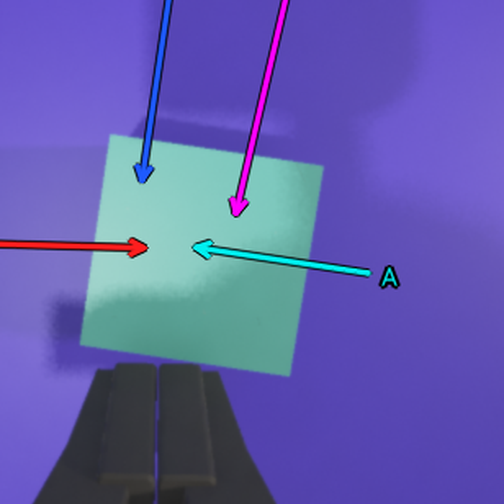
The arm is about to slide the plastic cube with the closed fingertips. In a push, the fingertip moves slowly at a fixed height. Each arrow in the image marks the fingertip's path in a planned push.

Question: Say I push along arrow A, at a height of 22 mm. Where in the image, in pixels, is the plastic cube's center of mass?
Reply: (194, 244)

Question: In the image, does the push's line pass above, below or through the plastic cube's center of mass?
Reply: Through it

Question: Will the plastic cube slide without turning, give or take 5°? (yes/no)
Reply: yes
